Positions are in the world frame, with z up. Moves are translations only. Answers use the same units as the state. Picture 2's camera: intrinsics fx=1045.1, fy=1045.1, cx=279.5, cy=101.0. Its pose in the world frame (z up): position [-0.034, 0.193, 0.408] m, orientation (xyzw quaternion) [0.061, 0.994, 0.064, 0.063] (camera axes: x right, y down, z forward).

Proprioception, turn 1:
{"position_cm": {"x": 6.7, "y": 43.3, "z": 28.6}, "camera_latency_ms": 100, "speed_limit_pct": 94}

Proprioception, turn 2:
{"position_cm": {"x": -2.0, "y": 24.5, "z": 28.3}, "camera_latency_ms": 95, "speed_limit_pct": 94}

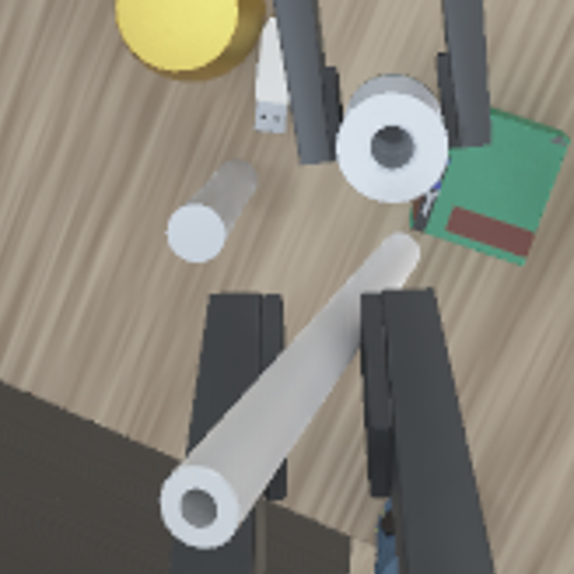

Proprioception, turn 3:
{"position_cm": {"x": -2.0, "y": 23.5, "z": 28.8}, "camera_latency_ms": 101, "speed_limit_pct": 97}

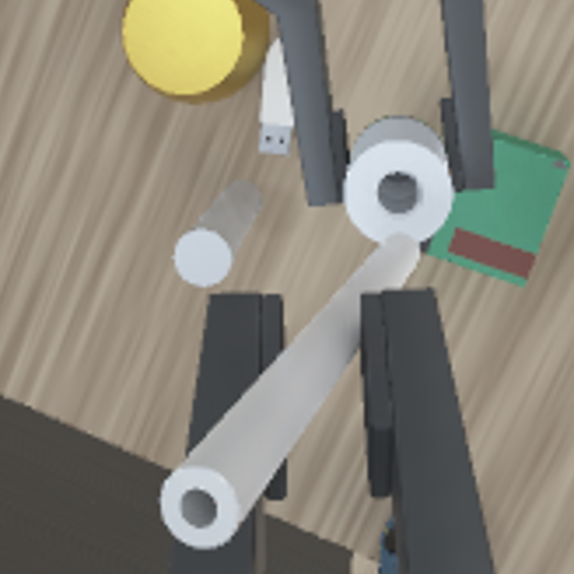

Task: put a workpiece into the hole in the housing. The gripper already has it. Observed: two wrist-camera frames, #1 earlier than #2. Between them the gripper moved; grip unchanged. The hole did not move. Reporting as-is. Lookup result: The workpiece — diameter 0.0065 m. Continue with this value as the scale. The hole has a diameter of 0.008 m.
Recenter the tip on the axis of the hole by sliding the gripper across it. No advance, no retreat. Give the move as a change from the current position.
{"x": 0.0, "y": -0.4, "z": 0.0}
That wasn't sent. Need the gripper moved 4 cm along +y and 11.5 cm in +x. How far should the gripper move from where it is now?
{"x": 11.5, "y": 4.0, "z": 0.0}
